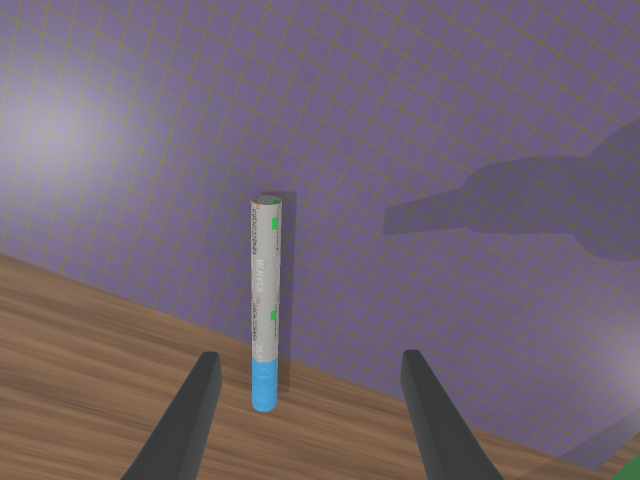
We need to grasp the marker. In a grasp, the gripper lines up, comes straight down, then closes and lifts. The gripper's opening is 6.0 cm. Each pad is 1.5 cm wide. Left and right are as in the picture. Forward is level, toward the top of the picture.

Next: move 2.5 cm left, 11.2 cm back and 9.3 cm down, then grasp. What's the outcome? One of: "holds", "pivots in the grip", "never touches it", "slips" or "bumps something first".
holds

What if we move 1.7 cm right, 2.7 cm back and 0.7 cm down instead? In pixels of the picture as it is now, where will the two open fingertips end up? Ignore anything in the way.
(278, 410) and (436, 408)

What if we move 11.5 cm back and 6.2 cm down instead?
(262, 445) and (363, 444)
